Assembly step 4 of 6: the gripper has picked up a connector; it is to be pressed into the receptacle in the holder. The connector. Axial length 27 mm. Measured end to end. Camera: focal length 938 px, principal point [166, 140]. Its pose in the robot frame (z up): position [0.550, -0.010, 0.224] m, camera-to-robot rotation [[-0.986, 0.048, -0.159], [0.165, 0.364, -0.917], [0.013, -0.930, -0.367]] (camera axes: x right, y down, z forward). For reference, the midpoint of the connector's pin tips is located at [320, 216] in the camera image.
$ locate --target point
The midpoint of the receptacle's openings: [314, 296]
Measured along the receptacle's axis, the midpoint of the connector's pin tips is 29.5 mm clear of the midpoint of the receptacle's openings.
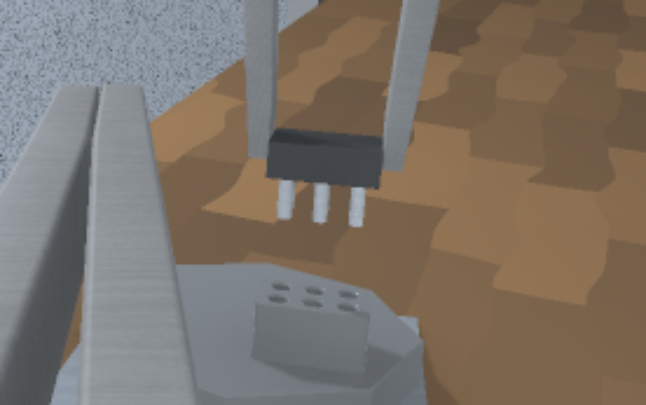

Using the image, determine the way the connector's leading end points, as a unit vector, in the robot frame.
[0.06, 0.15, -0.99]
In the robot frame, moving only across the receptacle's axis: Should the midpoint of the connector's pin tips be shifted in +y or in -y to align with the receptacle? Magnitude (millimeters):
0 mm
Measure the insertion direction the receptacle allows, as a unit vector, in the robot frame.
[0.06, 0.15, -0.99]
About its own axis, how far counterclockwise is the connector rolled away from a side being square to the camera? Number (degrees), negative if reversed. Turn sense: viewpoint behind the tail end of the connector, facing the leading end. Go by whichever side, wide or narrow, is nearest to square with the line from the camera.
-2
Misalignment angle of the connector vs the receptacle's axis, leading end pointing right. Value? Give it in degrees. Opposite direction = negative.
0
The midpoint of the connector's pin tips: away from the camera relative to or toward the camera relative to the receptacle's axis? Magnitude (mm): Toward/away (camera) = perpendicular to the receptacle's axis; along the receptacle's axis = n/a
Unclear from this view: probably between 7 mm toward and 3 mm away. I'd look again from closer, or from another side.
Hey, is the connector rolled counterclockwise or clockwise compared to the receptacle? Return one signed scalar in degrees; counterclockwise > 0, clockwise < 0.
0
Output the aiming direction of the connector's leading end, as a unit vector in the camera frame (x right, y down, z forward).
[-0.05, 0.98, 0.21]
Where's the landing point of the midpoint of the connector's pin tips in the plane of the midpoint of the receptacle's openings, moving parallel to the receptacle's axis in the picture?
[313, 296]
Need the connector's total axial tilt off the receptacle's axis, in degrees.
0°
